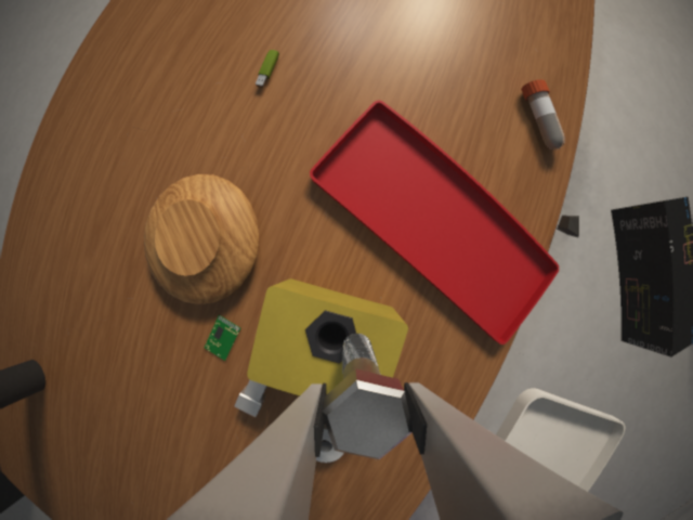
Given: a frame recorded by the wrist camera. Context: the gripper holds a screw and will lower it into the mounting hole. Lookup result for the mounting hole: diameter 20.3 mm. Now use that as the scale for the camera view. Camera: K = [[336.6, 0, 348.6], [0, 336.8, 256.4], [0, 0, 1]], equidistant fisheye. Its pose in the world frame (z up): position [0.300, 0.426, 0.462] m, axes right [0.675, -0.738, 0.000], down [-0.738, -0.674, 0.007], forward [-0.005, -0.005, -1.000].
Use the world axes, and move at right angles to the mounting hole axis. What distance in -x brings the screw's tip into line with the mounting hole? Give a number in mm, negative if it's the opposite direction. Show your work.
Move right ≈ -17.6 mm, along [0.67, -0.74, 0.00]
Move down in the image ≈ -5.4 mm, along [-0.74, -0.67, 0.00]
x: -17.6 × 0.67 + -5.4 × -0.74 = -7.8 mm
Answer: 7.8
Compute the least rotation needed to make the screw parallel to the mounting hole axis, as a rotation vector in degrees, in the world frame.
[0, -1, 0]
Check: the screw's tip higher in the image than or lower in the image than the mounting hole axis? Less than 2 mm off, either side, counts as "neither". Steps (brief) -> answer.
Tip at (357, 346), mounting hole at (332, 337)
Gap along the axis ≈ 3.5 mm
Pushed straight in, it lands at (356, 345)
Its miss has a component of 7.3 px down in the image
Scale that way ≈ 1.35 px/mm
Offset = 7.3 / 1.35 = 5.4 mm
Answer: lower
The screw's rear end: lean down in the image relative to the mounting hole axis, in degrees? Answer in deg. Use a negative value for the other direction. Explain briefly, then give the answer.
Tip at (357, 346)
50 mm back along its center line: (360, 368)
If it were straight, that would be at (359, 370)
The difference has a component of 1.4 px up in the image
At about 1.67 px/mm, that's 1.4 / 1.67 = 0.8 mm
Its rear end leans asin(0.8 / 50) = 1° that way, so its tip points down in the image
Answer: -1
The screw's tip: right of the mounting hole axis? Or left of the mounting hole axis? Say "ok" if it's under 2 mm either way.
right
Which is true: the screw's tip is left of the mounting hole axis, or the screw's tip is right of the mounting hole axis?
right
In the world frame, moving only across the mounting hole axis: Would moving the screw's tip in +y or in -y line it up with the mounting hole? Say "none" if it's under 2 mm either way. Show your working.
Move right ≈ -17.6 mm, along [0.67, -0.74, 0.00]
Move down in the image ≈ -5.4 mm, along [-0.74, -0.67, 0.00]
y: -17.6 × -0.74 + -5.4 × -0.67 = 16.6 mm
Answer: +y
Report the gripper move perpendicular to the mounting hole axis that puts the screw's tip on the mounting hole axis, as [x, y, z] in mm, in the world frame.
[-7.9, 16.6, 0.0]
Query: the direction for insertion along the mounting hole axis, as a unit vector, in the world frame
[0.00, 0.00, -1.00]
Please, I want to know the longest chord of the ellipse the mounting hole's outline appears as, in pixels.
29 px
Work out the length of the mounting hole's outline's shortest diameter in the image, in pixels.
27 px
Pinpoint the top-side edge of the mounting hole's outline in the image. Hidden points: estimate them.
(332, 323)
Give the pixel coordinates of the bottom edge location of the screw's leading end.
(357, 358)
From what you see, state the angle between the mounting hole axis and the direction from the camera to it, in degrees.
14°
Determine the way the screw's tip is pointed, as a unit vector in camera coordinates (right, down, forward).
[-0.01, 0.01, 1.00]
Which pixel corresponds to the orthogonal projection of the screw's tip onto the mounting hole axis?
(331, 338)
